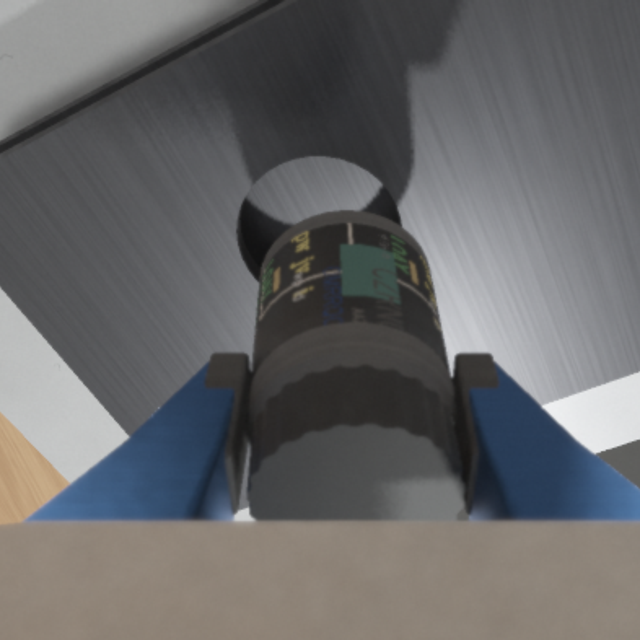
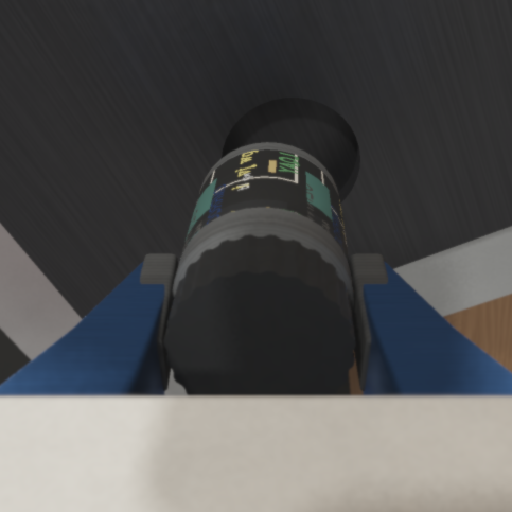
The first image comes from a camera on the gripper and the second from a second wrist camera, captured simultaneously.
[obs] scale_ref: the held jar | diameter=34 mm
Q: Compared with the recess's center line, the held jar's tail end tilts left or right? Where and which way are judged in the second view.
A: left

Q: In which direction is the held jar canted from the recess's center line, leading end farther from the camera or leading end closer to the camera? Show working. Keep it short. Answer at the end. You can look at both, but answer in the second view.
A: If it were straight, the held jar would be seen about 31° from end-on
It's seen about 26° from end-on
Its tail end leans 31 - 26 = 5° closer to the camera, so its leading end points farther from the camera
Answer: farther
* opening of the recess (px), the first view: (319,237)
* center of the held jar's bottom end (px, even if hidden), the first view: (345,280)
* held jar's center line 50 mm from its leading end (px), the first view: (355,467)
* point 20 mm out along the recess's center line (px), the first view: (316,282)
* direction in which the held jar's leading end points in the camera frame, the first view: [-0.04, -0.68, 0.73]
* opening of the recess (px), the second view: (290,164)
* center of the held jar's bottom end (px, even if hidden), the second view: (269,207)
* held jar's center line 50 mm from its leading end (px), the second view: (260,329)
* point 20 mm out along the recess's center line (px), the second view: (293,203)
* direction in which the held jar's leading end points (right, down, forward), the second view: [0.04, -0.54, 0.84]
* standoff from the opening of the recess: 20.6 mm
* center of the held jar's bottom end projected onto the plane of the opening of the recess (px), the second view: (268,167)
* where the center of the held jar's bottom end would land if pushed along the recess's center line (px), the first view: (345,234)

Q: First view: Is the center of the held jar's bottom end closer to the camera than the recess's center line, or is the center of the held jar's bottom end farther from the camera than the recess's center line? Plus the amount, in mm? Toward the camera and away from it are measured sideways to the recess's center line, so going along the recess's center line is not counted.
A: closer, 1.1 mm
